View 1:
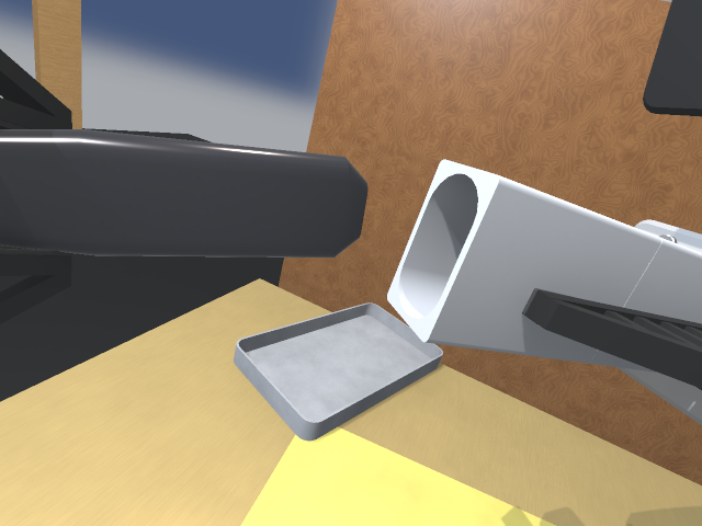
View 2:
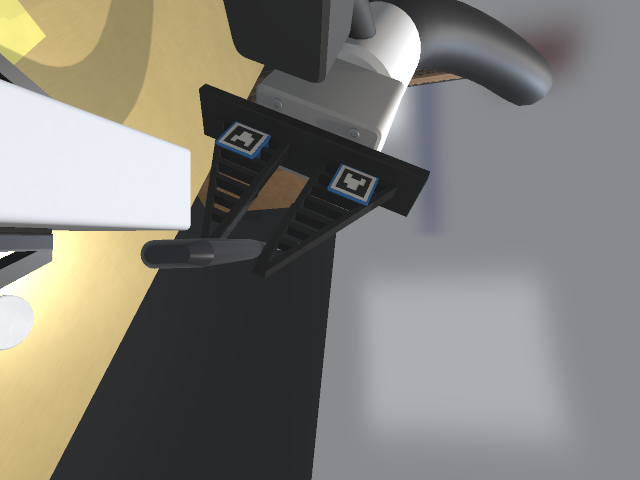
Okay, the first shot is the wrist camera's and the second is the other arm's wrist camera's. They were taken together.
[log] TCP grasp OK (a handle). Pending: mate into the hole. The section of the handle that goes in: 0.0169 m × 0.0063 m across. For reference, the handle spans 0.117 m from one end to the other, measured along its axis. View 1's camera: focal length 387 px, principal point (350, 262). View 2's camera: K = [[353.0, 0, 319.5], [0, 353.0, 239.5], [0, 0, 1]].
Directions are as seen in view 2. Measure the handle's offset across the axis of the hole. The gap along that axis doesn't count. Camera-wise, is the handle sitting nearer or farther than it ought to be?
nearer
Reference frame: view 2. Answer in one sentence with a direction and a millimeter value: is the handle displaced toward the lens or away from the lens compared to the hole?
It is displaced 1.1 mm toward the lens.
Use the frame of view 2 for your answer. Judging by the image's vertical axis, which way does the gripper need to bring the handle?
Up
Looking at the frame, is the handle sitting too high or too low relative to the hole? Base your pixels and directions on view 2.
Too low
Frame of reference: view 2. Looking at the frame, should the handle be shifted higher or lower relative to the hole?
Higher
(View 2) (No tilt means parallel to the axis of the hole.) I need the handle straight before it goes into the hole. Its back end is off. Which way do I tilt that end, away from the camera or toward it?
Toward the camera.
